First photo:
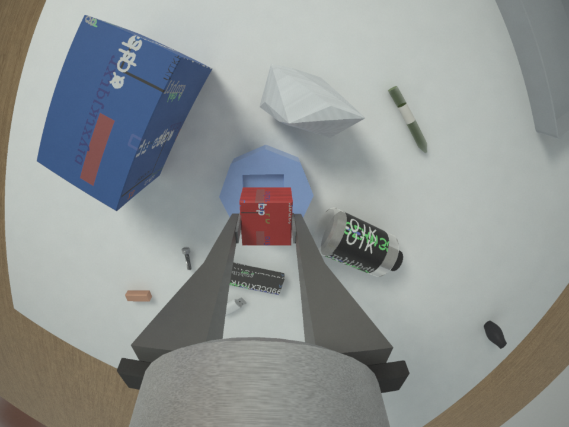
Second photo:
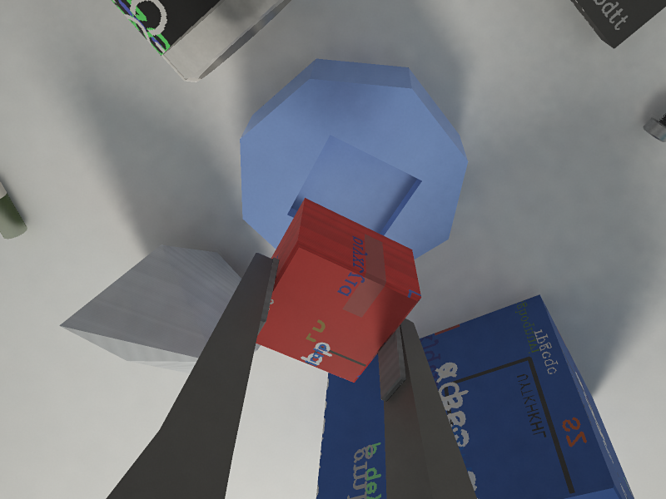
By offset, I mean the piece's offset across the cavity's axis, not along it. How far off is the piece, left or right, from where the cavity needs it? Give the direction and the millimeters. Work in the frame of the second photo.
3.9 mm left
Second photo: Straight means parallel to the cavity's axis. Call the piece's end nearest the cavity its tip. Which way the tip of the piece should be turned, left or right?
It should be turned to the right.
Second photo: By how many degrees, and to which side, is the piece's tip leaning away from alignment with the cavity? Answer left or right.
2 degrees, left
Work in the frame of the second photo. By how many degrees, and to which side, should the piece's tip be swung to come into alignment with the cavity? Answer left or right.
2 degrees, right
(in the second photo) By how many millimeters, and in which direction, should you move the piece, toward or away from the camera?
1.0 mm toward the camera
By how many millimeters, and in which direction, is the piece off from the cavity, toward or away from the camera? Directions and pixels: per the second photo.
1.0 mm away from the camera
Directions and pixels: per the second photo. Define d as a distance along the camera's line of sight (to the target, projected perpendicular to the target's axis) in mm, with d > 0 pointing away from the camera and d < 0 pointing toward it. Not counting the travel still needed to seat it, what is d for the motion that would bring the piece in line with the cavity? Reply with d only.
-1.0
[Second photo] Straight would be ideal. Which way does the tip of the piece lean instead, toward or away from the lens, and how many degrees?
Away from the lens, 4°
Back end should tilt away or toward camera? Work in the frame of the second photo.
away
